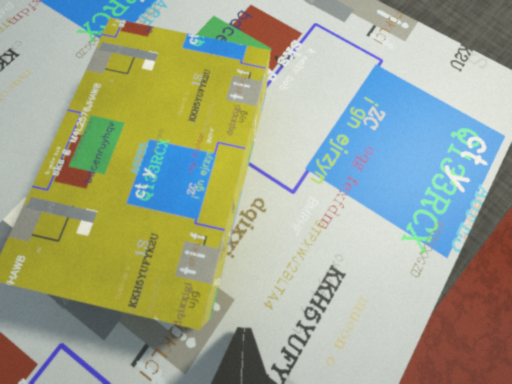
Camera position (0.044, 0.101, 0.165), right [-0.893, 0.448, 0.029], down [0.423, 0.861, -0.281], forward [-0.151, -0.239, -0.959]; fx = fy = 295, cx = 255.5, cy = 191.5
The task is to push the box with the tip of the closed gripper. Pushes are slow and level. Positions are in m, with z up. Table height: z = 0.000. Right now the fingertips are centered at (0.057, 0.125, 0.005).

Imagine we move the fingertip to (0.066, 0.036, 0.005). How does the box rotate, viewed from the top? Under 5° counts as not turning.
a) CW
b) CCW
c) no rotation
a
